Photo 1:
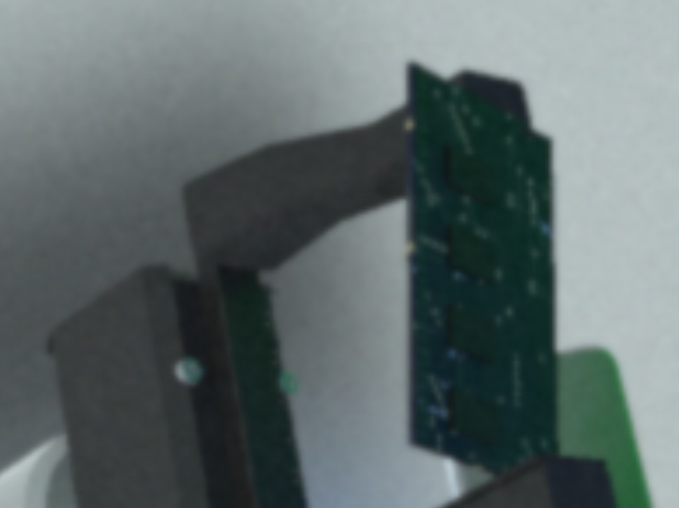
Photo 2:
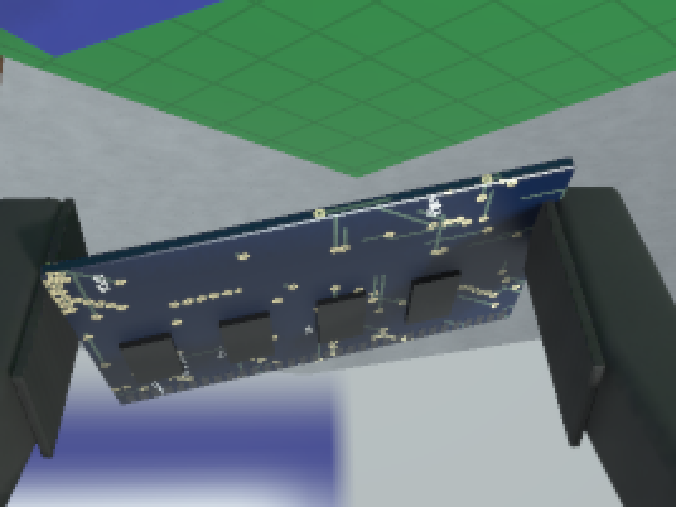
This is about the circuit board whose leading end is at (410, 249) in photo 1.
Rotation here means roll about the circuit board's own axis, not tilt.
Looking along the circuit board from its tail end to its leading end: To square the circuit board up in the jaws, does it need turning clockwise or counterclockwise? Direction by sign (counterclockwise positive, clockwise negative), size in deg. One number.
-12.0
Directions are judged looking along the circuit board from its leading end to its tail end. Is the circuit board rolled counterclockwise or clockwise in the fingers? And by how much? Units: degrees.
12.0° clockwise
